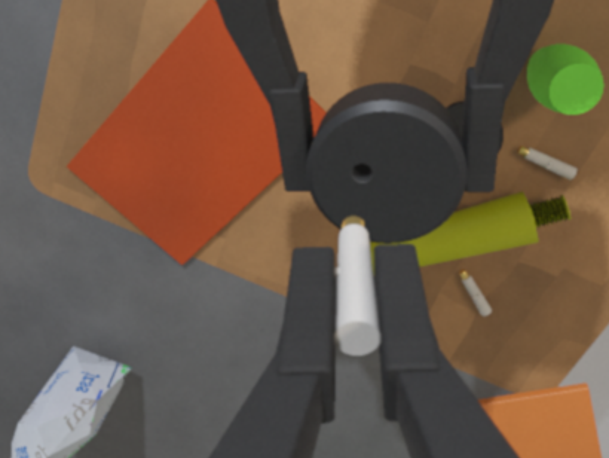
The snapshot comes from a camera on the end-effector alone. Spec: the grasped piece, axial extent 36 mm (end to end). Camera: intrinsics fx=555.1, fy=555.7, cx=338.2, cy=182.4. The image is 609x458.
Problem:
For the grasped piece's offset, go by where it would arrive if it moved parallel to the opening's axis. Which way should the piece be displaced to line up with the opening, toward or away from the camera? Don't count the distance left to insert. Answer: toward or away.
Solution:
toward
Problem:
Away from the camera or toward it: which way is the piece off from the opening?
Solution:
away
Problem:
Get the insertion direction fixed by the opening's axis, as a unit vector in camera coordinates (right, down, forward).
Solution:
[0.11, -0.47, 0.88]
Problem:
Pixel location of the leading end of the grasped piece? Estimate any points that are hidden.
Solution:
(353,224)
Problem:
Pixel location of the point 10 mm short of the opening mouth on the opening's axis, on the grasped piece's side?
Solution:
(358,192)
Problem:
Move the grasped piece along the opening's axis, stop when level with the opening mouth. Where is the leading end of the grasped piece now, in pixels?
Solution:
(360,184)
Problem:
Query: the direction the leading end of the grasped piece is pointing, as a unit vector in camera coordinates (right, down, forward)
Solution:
[0.00, -0.47, 0.88]
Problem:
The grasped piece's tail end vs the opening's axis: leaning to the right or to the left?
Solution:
right
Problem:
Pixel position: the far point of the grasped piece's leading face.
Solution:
(351,233)
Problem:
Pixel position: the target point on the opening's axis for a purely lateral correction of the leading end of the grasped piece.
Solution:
(355,212)
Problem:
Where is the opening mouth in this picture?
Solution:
(362,173)
